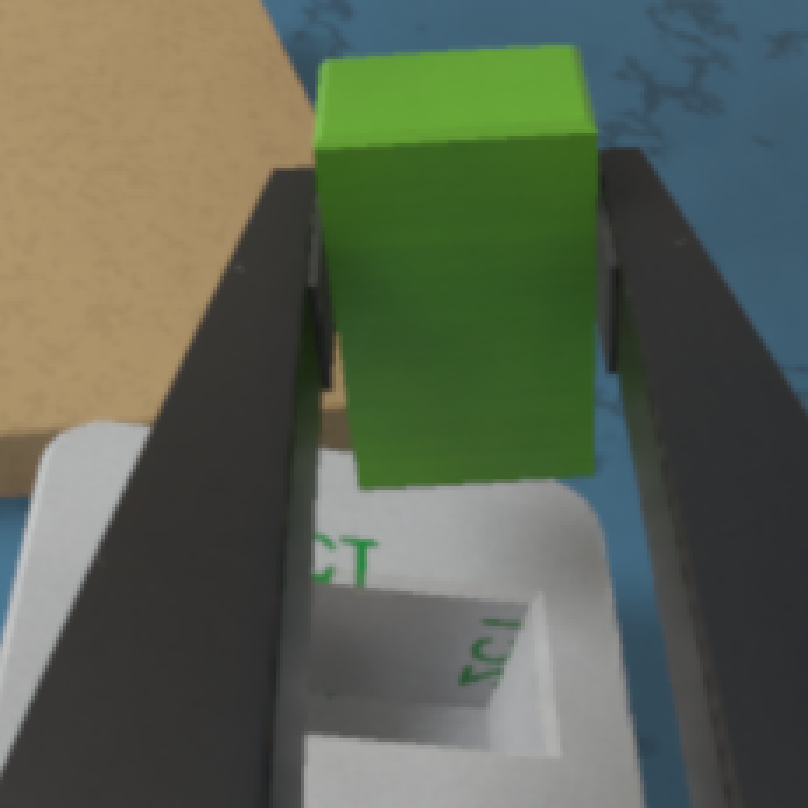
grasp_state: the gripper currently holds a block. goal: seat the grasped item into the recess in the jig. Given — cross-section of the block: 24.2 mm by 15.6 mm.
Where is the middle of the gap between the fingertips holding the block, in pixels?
[458, 200]
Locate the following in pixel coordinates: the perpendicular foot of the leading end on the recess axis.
[444, 553]
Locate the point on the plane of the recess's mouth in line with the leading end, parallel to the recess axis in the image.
[439, 544]
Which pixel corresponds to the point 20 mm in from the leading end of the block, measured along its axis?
[464, 289]
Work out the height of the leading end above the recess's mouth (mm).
17
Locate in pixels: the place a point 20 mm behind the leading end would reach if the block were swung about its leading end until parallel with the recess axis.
[519, 295]
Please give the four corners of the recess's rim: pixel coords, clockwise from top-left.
[278, 569], [533, 597], [549, 747], [270, 723]
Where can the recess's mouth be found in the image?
[409, 657]
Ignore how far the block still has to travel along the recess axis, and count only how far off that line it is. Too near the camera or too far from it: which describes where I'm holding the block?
Too far from it.
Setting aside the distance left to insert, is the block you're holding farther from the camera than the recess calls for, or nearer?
Farther
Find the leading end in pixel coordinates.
[473, 438]
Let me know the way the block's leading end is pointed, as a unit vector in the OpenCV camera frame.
[0.04, 0.79, 0.62]
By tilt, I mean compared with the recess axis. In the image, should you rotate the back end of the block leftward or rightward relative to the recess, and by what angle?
Rightward, 15°
